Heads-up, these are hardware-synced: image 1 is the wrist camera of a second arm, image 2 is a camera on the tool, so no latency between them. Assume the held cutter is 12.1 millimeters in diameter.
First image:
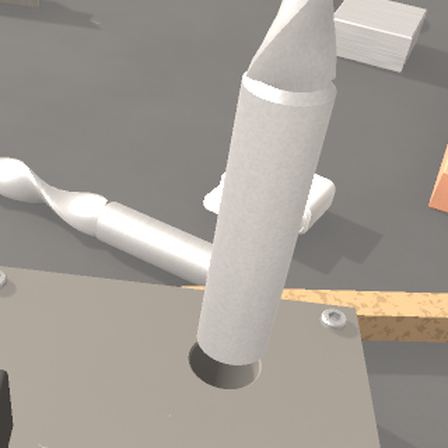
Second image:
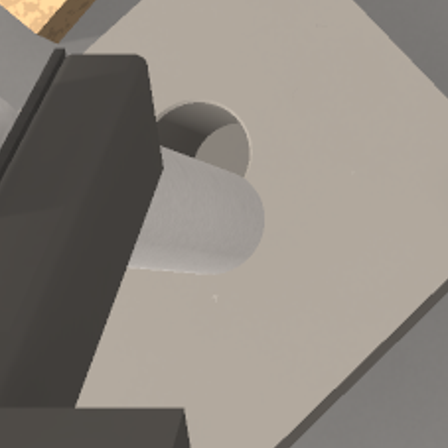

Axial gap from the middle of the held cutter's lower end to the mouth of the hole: 16.6 mm
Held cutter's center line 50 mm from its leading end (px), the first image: (294, 61)
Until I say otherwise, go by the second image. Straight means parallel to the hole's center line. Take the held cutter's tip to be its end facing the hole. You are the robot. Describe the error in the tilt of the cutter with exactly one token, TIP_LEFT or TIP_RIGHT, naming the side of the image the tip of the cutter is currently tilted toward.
TIP_RIGHT
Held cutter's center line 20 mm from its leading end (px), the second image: (166, 211)
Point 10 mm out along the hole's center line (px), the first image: (233, 325)
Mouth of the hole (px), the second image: (195, 154)
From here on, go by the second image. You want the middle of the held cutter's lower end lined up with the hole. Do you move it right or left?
Left
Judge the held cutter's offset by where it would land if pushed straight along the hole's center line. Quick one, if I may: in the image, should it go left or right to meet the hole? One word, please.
left
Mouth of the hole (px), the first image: (225, 361)
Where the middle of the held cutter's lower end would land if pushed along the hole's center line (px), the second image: (245, 227)
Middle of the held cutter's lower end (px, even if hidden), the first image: (231, 344)
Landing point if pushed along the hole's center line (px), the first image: (216, 404)
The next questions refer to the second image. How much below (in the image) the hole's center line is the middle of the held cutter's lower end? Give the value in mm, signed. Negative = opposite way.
9.3
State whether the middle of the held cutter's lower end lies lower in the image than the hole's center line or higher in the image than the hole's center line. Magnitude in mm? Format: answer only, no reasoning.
Lower, 9.3 mm
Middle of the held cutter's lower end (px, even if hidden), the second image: (215, 222)
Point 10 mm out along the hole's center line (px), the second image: (176, 148)
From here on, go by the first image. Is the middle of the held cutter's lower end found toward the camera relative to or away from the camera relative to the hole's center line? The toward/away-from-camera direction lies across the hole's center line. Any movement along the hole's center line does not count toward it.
Toward
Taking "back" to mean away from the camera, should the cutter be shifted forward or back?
back
